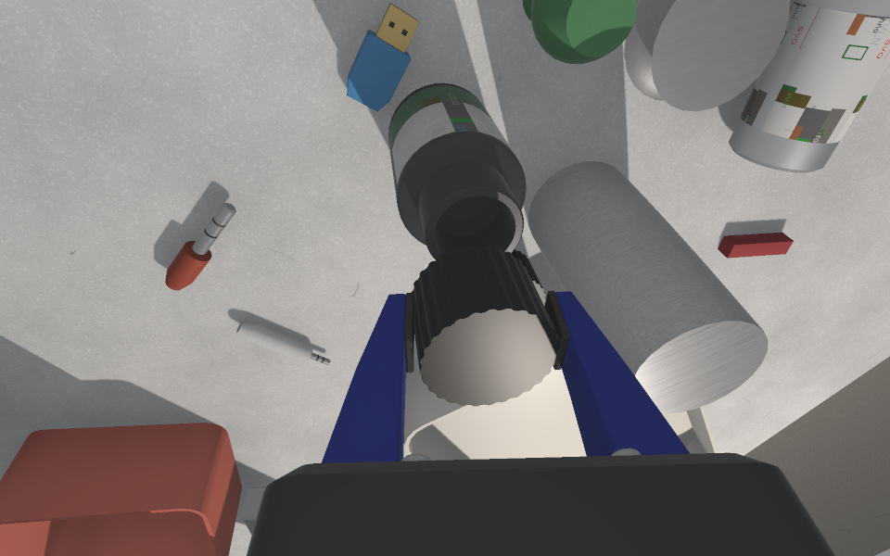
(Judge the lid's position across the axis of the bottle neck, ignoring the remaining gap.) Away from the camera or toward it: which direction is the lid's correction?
Toward the camera.
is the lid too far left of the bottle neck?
yes
